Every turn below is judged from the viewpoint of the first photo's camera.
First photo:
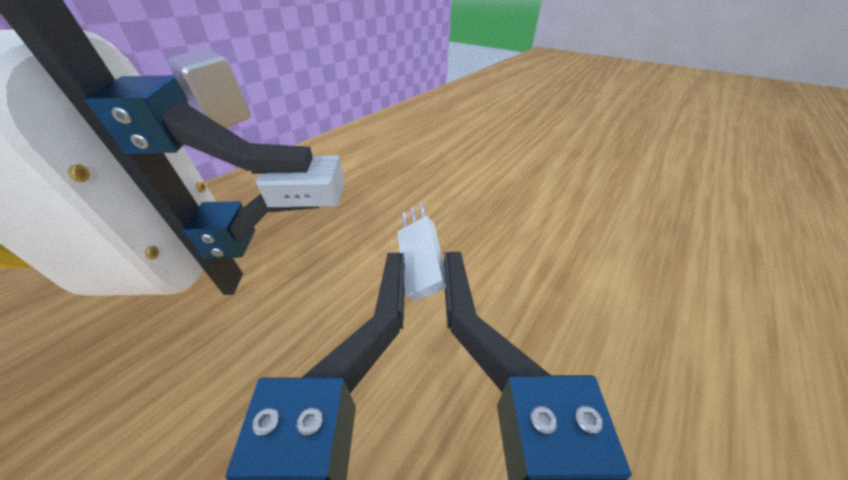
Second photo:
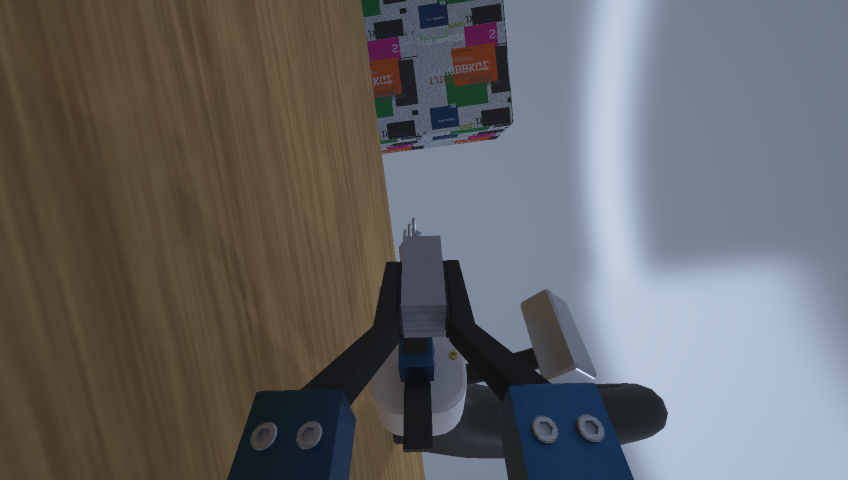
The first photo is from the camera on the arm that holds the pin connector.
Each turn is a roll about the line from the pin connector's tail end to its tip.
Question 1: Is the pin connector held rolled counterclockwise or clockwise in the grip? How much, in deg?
29.5 degrees counterclockwise
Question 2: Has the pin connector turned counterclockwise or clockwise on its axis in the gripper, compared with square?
counterclockwise
